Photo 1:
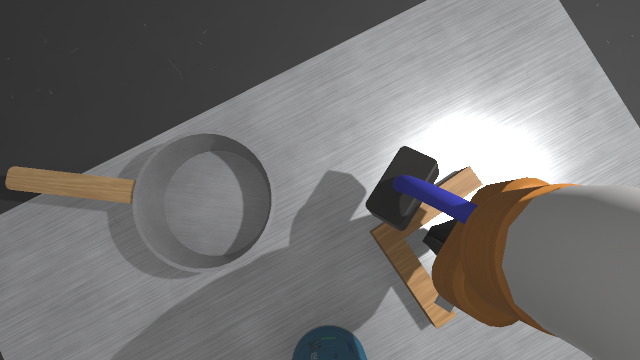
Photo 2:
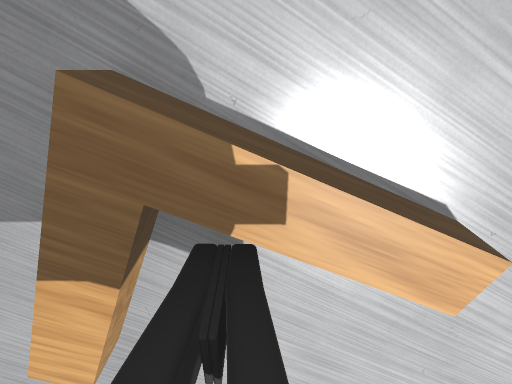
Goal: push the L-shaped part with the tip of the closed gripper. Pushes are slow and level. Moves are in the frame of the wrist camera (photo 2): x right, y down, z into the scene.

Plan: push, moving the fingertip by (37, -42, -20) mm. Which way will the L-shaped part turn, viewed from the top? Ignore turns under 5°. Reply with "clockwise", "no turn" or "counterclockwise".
counterclockwise
